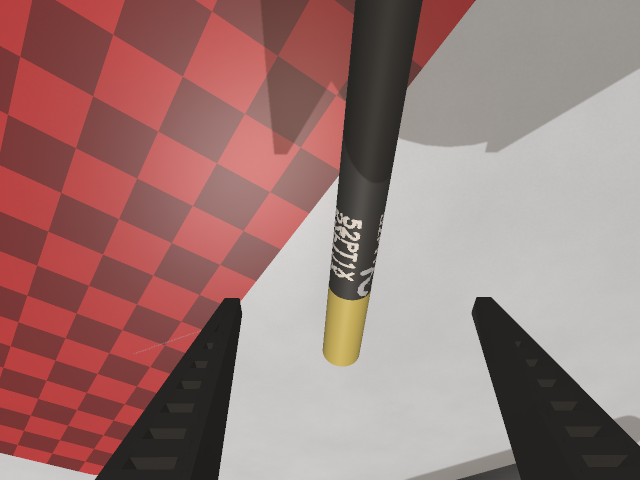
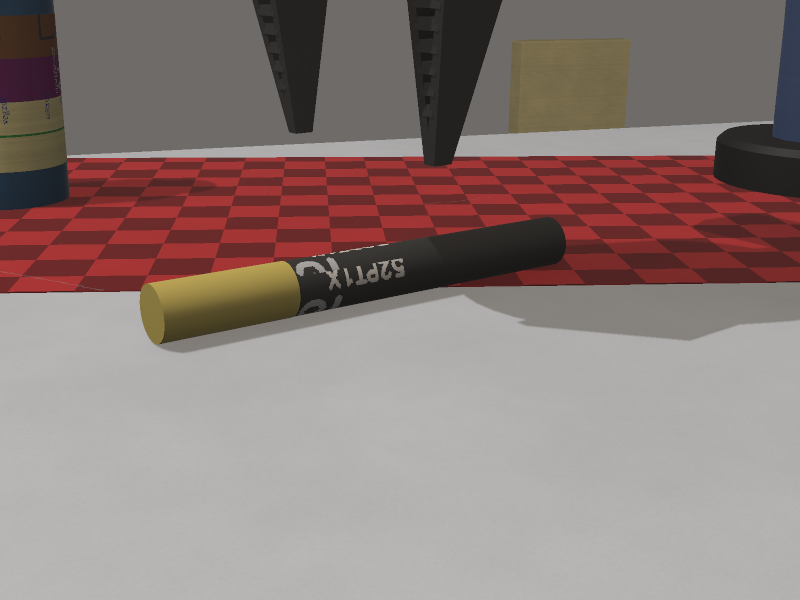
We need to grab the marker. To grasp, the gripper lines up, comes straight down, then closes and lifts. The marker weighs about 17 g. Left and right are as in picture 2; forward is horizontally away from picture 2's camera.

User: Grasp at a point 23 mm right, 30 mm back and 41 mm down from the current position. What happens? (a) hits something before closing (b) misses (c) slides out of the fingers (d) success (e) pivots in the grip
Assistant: a
